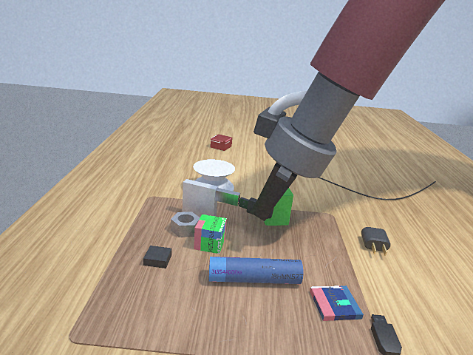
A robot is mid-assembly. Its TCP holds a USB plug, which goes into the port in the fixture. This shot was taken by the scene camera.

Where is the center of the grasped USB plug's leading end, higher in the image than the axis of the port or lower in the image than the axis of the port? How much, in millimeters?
2.1 mm lower
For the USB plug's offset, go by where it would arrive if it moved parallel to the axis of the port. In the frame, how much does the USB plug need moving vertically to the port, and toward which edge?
2.1 mm, toward the top edge
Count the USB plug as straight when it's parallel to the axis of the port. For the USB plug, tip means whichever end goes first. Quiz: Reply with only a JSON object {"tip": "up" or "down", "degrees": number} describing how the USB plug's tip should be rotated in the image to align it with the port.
{"tip": "down", "degrees": 5.8}
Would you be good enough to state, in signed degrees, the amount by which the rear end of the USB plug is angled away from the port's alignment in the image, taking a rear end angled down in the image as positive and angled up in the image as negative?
+5.8°
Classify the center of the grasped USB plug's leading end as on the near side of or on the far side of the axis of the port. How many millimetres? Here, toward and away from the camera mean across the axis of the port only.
Unclear from this view: probably between 9.0 mm to the near side and 12.0 mm to the far side. I'd look again from closer, or from another side.
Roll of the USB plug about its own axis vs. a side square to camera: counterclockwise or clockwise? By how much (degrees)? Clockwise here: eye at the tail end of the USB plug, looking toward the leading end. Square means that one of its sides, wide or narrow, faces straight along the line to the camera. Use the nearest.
Hard to tell from this view: probably between 8.0 deg counterclockwise and 57.0 deg counterclockwise. A closer look or another angle would help.
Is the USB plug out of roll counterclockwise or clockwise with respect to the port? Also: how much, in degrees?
Unclear from this view: probably between 17.0 deg clockwise and 32.0 deg counterclockwise. A closer look or another angle would help.
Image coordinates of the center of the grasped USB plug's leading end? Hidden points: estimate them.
x=239, y=201
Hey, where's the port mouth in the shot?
x=238, y=199
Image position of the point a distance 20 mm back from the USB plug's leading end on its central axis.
x=254, y=206
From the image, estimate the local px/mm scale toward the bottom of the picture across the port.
0.8
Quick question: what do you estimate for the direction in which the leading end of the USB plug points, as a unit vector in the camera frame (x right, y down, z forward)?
[-0.91, -0.31, 0.29]
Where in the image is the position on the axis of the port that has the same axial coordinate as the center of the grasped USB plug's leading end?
x=240, y=200
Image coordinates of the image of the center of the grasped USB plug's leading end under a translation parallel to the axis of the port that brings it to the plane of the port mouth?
x=238, y=201
